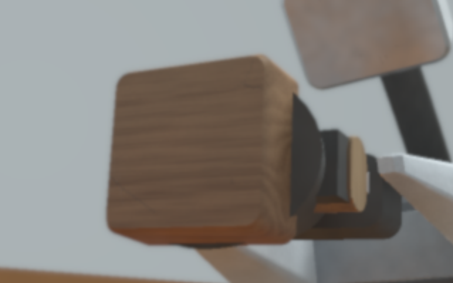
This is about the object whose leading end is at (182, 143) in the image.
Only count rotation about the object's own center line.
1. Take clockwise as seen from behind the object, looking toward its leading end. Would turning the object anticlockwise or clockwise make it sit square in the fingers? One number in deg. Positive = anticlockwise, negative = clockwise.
-6
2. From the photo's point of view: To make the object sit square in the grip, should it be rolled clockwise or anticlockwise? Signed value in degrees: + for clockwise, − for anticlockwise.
-6
